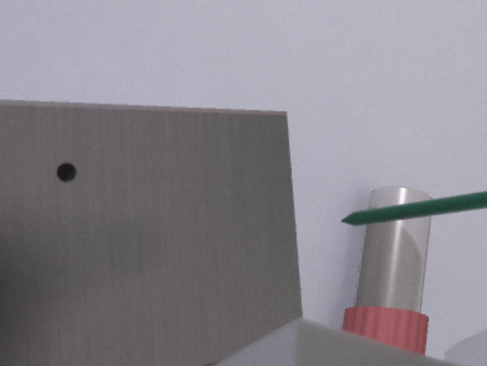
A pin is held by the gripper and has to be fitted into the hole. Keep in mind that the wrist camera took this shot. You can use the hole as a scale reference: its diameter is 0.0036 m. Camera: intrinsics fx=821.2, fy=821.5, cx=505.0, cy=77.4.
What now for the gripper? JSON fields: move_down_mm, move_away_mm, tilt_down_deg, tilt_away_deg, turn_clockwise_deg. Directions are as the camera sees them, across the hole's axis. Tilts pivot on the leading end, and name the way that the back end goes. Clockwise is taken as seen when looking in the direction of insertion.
{"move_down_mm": -17.5, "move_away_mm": -36.8, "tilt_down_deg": 1, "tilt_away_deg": 7, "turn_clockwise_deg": 0}

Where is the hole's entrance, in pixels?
(66, 172)

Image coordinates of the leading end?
(341, 220)

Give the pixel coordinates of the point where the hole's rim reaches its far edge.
(76, 171)

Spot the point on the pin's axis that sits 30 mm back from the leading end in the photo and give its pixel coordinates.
(449, 205)

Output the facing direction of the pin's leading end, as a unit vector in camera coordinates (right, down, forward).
[-0.76, 0.20, 0.62]

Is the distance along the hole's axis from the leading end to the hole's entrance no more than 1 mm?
no

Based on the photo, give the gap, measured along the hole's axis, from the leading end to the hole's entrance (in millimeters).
30 mm

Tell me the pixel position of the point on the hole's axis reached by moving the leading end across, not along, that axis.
(169, 150)

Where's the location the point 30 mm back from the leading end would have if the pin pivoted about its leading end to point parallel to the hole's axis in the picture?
(463, 205)

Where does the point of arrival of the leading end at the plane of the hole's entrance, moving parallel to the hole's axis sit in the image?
(240, 233)
